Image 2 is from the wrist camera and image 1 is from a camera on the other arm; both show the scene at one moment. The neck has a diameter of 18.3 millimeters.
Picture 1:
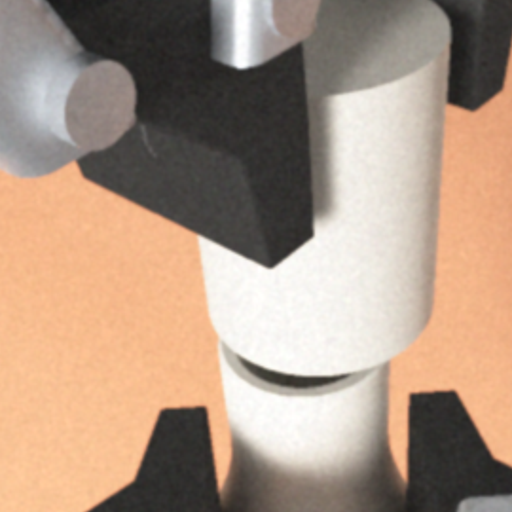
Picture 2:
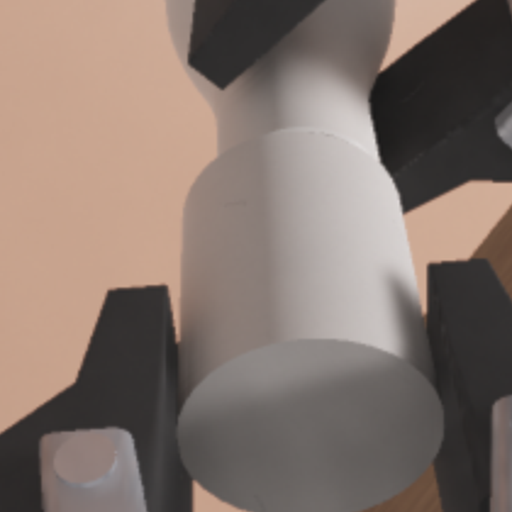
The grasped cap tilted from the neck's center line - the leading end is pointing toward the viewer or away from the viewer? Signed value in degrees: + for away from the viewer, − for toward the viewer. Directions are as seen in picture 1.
0

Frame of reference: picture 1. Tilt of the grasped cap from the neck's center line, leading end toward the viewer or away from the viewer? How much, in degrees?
0°
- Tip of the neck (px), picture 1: [303, 337]
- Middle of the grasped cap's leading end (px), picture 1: [320, 297]
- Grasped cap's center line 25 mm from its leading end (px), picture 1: [310, 75]
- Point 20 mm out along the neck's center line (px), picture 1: [294, 178]
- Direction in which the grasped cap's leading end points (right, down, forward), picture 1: [0.07, 0.77, 0.64]
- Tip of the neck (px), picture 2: [301, 197]
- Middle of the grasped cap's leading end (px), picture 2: [291, 218]
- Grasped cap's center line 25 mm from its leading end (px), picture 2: [307, 399]
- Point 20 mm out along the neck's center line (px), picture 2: [315, 326]
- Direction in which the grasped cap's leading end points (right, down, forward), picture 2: [-0.04, -0.57, 0.82]
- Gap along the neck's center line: 5.3 mm
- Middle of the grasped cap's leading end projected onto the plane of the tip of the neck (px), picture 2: [288, 188]
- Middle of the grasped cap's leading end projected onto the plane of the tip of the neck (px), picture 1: [322, 335]

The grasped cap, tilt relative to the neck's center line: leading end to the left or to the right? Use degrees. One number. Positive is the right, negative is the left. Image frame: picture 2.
0
